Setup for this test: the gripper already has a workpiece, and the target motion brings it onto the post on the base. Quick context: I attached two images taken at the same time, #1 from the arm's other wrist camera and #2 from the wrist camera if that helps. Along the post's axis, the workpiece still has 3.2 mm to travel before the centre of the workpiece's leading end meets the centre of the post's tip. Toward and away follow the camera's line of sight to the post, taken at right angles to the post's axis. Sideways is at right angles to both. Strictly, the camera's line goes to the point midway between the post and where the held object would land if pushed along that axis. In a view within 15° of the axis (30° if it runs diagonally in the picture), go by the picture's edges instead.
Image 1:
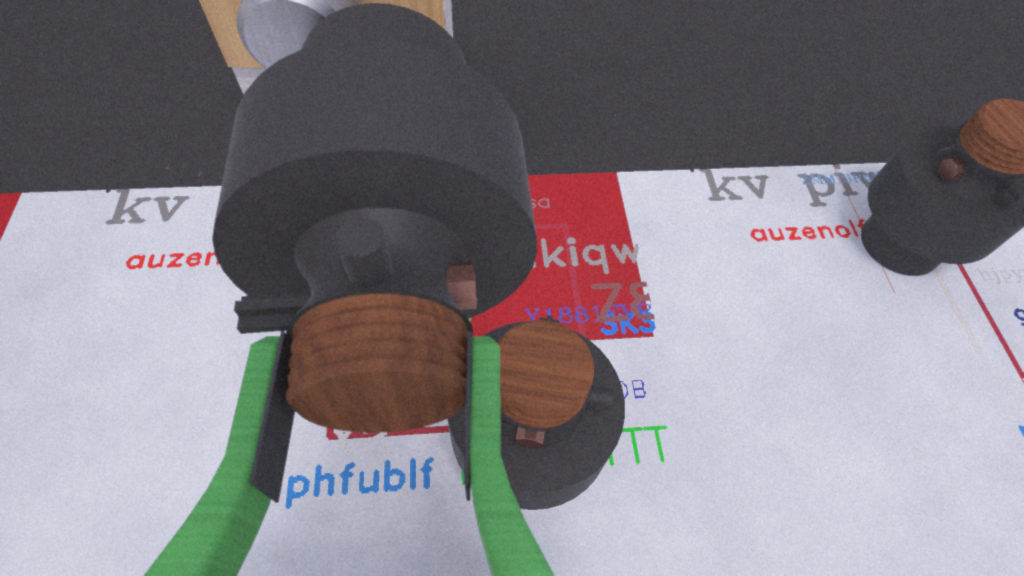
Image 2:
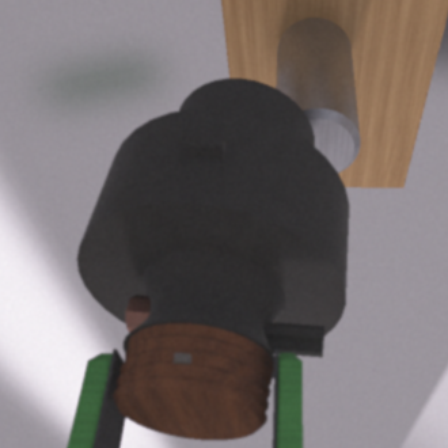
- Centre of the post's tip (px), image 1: [294, 43]
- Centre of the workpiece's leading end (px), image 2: [246, 140]
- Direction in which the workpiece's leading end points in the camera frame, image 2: [0.07, -0.84, 0.53]
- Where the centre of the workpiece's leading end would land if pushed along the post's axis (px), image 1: [387, 67]
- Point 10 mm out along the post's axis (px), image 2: [318, 178]
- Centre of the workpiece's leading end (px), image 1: [386, 78]
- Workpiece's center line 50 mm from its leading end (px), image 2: [210, 316]
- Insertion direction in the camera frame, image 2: [-0.02, -0.85, 0.53]
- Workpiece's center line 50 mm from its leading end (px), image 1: [383, 285]
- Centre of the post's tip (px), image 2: [317, 150]
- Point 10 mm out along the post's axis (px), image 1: [285, 77]

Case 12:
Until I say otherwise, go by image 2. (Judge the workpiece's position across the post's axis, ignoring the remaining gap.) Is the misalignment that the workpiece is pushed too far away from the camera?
No

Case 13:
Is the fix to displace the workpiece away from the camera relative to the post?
Yes

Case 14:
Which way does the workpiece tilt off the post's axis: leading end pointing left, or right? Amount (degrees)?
Right, 5 degrees

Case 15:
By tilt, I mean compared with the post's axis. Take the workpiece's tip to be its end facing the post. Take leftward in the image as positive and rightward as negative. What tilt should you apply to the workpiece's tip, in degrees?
5°

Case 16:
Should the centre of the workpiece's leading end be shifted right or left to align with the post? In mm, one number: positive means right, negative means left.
17.7

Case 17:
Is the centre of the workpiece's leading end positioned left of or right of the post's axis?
Left
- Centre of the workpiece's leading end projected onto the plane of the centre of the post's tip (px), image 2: [247, 131]
